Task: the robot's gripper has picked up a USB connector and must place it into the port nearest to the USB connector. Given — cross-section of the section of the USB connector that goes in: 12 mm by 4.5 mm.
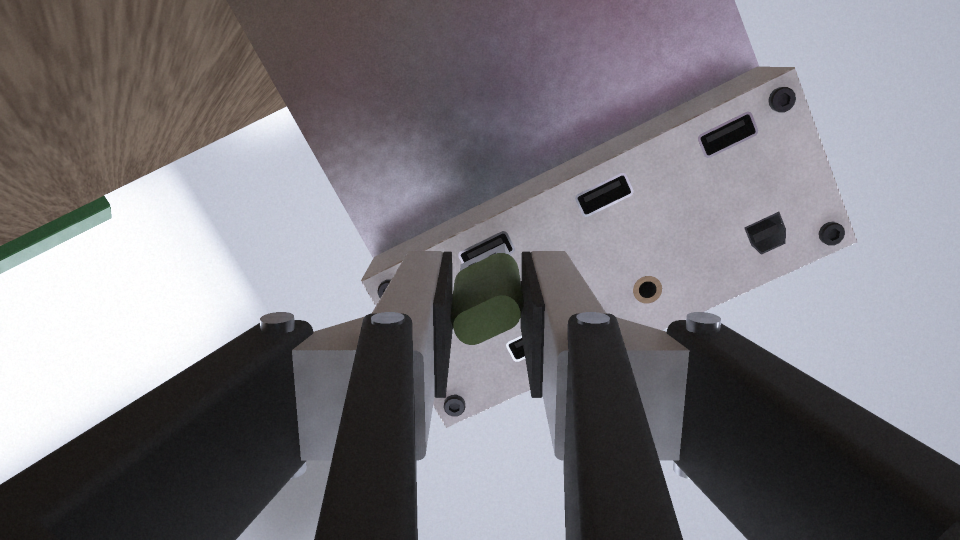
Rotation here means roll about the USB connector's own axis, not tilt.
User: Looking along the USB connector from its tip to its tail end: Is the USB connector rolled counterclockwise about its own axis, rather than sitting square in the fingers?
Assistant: no
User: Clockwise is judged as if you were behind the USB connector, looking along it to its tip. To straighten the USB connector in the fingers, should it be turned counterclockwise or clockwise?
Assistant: clockwise
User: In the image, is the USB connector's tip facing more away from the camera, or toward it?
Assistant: away
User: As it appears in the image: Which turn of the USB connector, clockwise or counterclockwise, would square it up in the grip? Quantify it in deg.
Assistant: 27° clockwise
